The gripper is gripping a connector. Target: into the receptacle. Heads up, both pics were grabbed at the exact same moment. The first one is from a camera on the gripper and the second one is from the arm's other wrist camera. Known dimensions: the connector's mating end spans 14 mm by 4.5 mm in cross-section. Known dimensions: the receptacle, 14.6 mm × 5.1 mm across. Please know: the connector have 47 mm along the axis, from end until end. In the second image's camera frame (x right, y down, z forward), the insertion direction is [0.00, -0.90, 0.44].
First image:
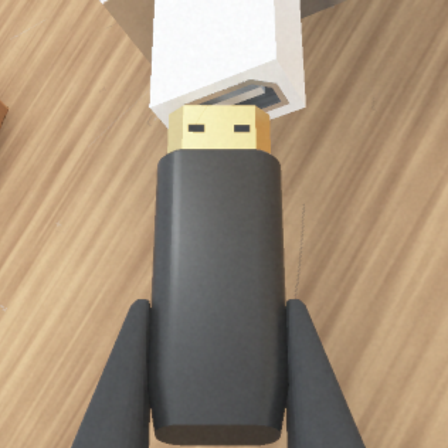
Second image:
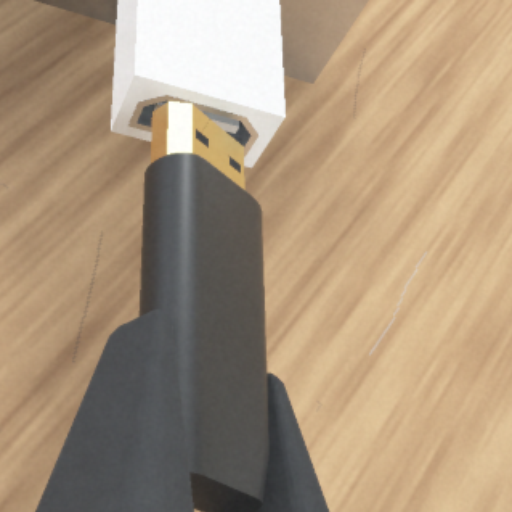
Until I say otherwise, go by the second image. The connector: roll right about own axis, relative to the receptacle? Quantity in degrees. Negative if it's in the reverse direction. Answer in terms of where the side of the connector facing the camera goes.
28
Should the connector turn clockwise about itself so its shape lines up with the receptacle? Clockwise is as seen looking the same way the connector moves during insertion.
no
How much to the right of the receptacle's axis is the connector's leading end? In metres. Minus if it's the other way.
0.001
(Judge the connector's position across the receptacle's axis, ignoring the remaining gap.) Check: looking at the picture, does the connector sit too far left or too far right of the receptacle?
Too far right
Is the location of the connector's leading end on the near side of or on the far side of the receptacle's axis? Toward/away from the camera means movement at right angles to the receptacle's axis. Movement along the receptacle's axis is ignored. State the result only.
near side
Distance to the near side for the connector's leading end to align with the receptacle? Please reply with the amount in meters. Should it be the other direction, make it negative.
-0.002
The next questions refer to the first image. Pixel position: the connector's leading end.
(219, 115)
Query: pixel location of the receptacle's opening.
(227, 107)
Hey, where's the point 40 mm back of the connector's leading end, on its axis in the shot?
(218, 377)
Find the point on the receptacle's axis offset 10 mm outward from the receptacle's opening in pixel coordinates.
(228, 162)
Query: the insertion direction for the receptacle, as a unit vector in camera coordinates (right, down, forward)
[0.00, -0.90, 0.44]
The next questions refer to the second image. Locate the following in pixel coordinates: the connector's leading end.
(204, 132)
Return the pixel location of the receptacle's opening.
(197, 124)
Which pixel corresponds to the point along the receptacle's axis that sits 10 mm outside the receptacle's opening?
(196, 186)
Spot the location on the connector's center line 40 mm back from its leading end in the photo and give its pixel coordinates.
(204, 429)
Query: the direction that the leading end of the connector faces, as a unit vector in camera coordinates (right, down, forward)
[0.00, -0.90, 0.44]
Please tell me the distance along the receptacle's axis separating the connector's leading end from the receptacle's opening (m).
0.004 m
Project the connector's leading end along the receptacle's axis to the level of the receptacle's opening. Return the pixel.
(204, 110)
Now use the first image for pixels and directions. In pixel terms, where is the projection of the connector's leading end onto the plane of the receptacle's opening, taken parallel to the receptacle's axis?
(219, 95)
